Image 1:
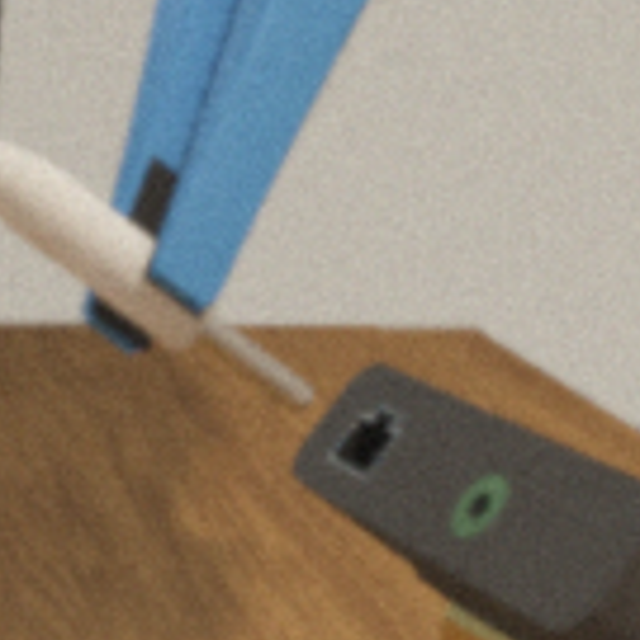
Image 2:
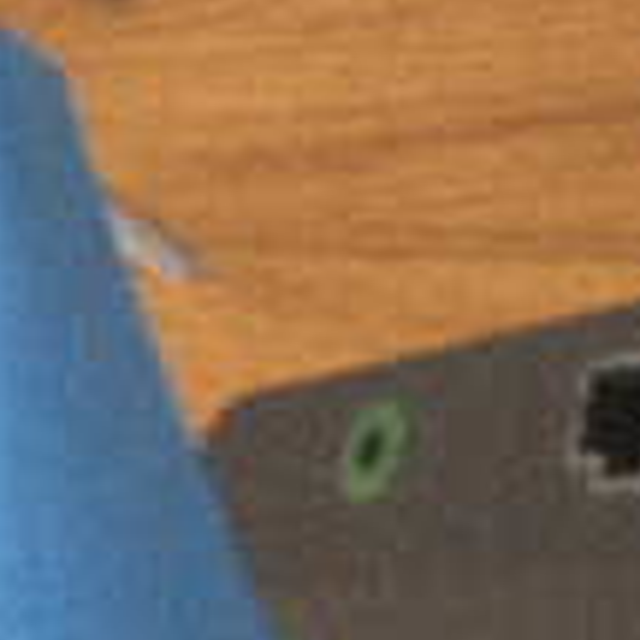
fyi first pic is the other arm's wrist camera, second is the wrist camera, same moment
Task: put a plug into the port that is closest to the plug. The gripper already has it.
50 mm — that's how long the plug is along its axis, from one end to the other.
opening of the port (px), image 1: [479, 506]
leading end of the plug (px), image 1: [305, 403]
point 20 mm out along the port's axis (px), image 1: [370, 420]
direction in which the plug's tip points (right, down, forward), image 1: [0.64, 0.58, 0.51]
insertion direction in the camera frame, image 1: [0.61, 0.58, 0.54]
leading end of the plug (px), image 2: [194, 270]
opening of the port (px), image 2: [371, 449]
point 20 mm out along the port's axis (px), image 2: [195, 340]
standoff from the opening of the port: 25.3 mm
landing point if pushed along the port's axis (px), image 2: [420, 412]
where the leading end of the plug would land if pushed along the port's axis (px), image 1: [443, 511]
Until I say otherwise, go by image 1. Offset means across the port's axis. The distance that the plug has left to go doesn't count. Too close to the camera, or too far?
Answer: Too far.
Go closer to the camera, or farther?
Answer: Closer.
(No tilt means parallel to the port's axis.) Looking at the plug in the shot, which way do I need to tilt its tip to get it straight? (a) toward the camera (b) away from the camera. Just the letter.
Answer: b
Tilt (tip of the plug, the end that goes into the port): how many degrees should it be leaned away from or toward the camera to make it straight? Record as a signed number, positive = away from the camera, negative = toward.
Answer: 2°
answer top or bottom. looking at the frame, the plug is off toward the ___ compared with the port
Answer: bottom
